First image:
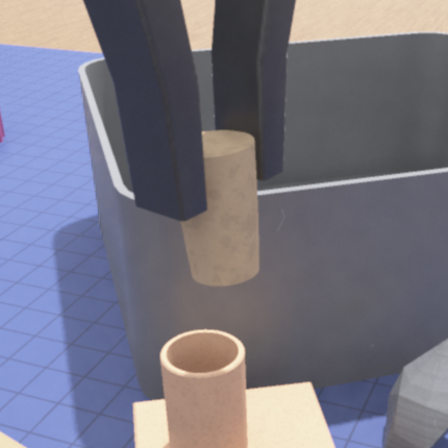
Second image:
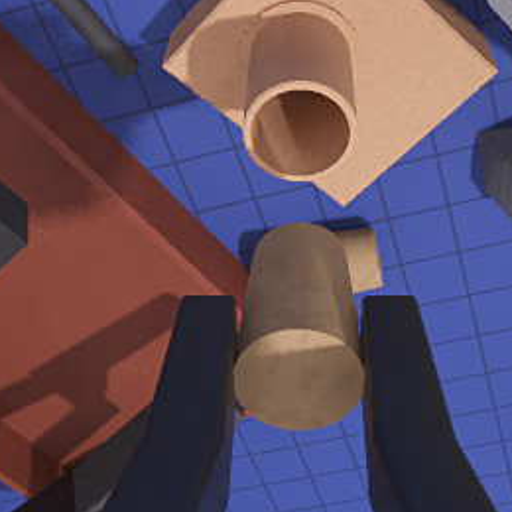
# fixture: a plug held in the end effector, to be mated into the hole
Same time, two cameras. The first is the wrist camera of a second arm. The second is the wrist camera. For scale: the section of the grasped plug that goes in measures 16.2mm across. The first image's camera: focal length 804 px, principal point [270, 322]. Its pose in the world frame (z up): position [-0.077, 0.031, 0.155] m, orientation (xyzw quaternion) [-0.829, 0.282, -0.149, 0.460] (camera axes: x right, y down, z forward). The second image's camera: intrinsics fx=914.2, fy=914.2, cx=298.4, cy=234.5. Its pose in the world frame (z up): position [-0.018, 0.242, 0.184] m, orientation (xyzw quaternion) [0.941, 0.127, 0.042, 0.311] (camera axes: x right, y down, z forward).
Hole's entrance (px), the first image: [202, 351]
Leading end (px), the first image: [225, 270]
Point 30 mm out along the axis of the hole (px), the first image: [194, 236]
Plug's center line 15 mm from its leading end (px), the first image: [217, 204]
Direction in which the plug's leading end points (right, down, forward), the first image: [0.08, 0.86, 0.50]
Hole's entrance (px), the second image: [300, 134]
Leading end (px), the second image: [300, 261]
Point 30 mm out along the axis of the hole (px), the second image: [300, 239]
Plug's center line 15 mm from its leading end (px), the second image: [299, 321]
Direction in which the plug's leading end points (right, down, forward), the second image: [0.01, -0.53, 0.85]
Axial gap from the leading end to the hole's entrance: 24 mm
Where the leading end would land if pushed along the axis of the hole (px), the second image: [299, 176]
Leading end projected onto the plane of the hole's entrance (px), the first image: [230, 364]
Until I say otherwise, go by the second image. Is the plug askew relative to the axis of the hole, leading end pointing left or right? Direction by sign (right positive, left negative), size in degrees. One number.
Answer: 0
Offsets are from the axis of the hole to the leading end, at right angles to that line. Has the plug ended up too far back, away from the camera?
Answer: Yes
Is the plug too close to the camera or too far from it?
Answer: Too far
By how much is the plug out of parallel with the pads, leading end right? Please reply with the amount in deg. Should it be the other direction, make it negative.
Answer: 0
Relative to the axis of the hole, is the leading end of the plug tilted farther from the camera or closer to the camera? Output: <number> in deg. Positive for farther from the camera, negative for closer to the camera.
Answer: 4
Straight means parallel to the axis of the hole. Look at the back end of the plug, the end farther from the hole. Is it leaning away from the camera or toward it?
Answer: Toward it
